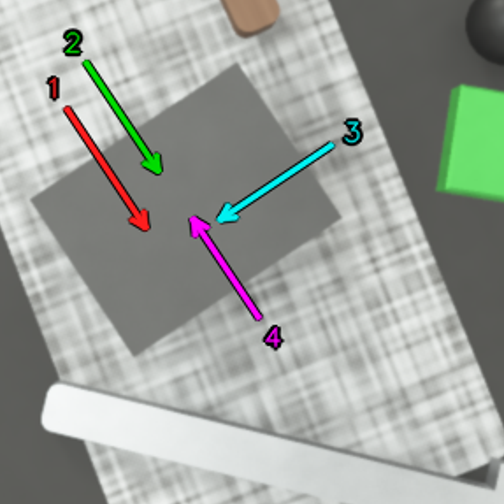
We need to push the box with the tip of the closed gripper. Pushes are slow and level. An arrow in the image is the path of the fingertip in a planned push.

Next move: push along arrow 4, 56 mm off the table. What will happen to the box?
It slides along with almost no turn.
